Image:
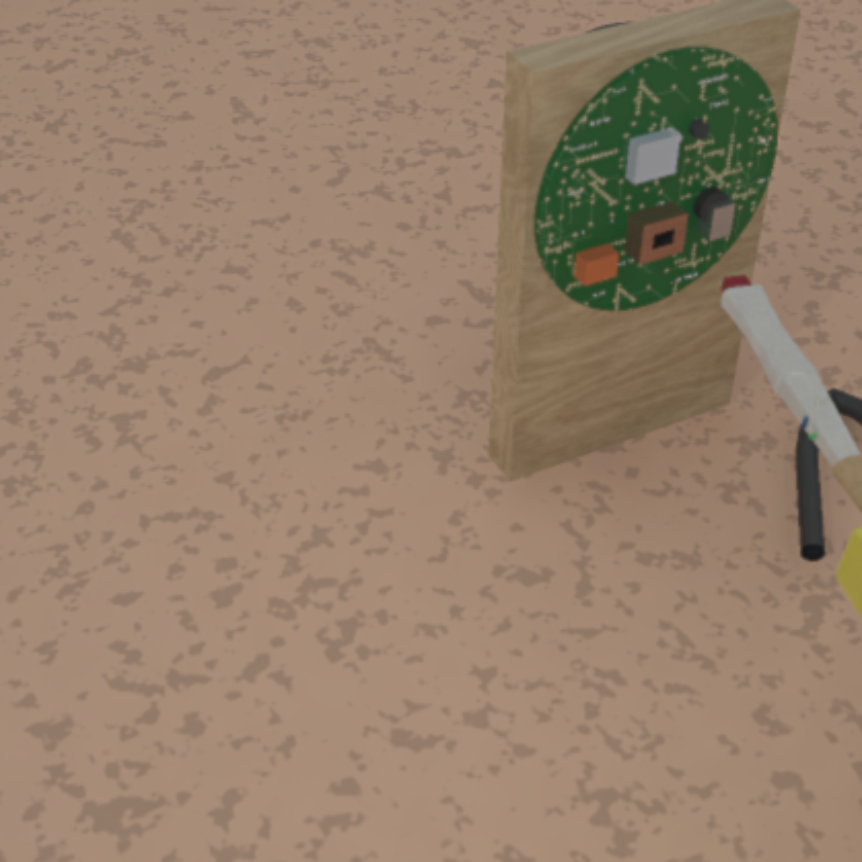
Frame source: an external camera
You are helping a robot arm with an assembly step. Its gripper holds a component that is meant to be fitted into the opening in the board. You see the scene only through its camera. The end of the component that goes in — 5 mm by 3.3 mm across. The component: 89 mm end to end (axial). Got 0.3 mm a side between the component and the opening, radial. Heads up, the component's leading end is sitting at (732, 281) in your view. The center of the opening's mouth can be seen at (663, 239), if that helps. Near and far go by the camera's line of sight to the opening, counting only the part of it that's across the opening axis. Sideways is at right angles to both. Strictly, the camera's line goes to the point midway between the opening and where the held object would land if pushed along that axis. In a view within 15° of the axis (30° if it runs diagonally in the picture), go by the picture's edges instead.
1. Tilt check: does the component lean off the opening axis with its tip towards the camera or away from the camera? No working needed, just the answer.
Away

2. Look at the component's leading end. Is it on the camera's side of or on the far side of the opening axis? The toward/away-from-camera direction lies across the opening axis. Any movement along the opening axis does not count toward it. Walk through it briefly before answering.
Tip at (732, 281), opening at (663, 239)
Gap along the axis ≈ 20.4 mm
Pushed straight in, it lands at (676, 235)
Its miss has a component of 8.0 px away from the camera
Scale that way ≈ 3.0 px/mm
Offset = 8.0 / 3.0 = 2.7 mm
Final answer: Far side

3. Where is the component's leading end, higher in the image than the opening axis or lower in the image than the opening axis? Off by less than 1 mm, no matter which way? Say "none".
Higher

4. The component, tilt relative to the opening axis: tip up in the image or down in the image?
Up

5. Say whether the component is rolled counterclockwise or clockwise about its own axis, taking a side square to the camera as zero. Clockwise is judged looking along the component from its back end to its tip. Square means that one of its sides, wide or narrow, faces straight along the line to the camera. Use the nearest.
Clockwise

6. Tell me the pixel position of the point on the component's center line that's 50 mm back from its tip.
(835, 442)

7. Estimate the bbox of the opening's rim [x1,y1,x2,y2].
[652, 228, 675, 250]

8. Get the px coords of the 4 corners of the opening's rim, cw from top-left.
(653, 234), (675, 228), (673, 243), (652, 250)

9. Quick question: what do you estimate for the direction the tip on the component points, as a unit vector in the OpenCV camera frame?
[-0.25, -0.69, 0.67]
